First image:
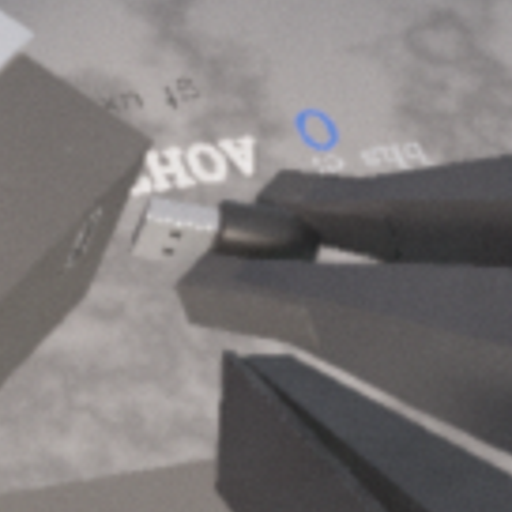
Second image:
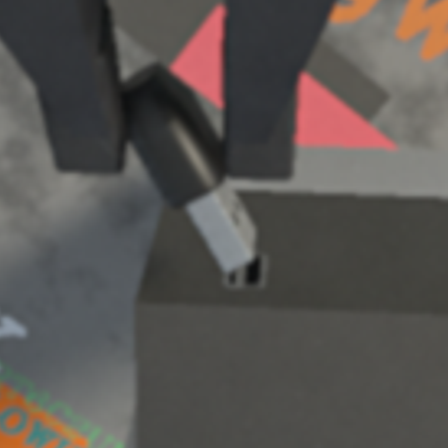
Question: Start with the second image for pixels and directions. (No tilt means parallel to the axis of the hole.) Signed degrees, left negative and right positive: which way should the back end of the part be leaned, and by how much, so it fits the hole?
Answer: +30°

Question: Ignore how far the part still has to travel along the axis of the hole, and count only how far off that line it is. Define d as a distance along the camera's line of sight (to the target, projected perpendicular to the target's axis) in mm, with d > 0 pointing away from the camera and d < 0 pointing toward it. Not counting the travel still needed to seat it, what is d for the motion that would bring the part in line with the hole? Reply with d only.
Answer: 12.3
